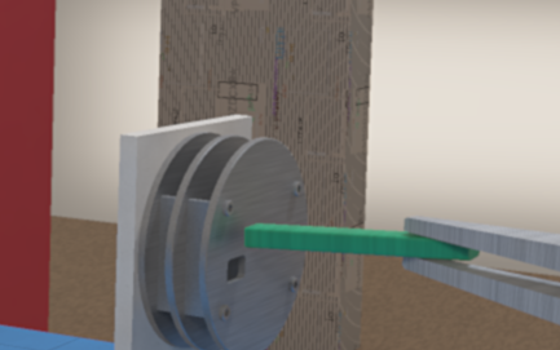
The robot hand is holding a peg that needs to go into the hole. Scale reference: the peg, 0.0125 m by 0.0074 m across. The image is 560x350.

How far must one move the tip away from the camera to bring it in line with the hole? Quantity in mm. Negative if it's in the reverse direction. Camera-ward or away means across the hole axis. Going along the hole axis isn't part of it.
-0.7

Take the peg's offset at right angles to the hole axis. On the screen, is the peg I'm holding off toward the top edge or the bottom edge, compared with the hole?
top

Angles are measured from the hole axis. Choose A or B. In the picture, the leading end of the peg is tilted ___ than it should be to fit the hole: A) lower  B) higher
A

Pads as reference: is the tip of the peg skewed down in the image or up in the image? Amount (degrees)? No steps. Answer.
Down, 3 degrees

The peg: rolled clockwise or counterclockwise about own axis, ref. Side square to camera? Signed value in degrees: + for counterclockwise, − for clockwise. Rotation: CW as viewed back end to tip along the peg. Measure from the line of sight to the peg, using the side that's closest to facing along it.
11
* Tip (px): [251, 235]
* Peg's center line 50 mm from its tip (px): [376, 242]
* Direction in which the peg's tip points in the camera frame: [-0.90, 0.00, 0.43]
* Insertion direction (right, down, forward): [-0.89, -0.07, 0.46]
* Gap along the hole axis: 4.1 mm
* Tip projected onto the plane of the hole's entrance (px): [242, 234]
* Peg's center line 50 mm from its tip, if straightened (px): [374, 251]
